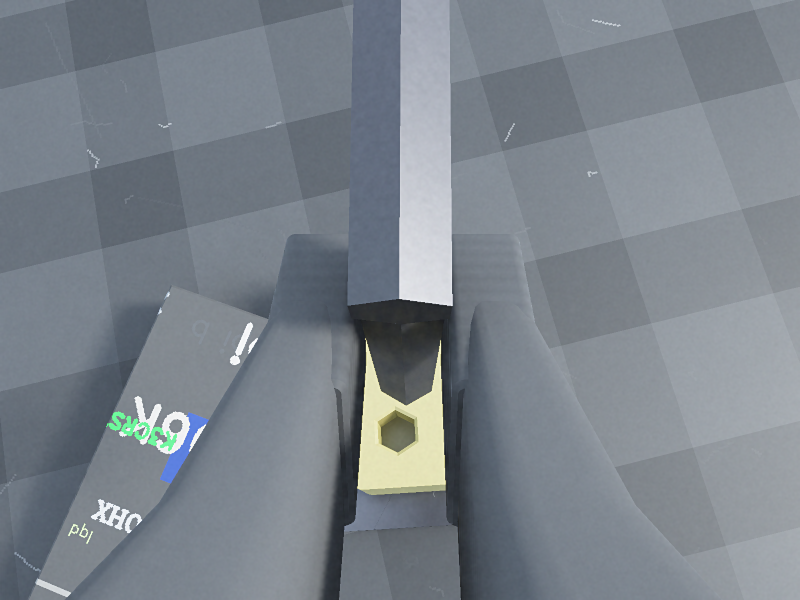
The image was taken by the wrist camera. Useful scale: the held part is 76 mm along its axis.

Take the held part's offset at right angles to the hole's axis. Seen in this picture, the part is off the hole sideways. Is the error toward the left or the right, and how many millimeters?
Toward the right, 5 mm
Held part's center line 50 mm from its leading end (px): [403, 311]
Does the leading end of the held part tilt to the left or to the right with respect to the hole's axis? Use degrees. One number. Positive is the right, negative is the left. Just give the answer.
-2
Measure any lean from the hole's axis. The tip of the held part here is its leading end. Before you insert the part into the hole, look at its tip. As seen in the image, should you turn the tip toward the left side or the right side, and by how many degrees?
The right side, 2 degrees
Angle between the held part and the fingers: 49°
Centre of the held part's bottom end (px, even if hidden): [406, 377]
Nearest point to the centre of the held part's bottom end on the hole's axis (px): [376, 389]
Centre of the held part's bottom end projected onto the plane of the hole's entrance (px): [417, 422]
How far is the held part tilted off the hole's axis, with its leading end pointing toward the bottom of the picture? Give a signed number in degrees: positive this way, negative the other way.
-2
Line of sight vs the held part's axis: 8°
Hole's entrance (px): [396, 430]
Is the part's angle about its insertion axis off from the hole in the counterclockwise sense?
No.
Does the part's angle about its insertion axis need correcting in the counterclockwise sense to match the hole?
Yes.
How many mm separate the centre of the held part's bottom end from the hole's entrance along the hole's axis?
Unclear when looking along the axis: probably 50 to 70 mm. A look from the side would help.
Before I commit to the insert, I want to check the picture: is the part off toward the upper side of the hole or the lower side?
It's off toward the upper side in the picture.
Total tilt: 3°
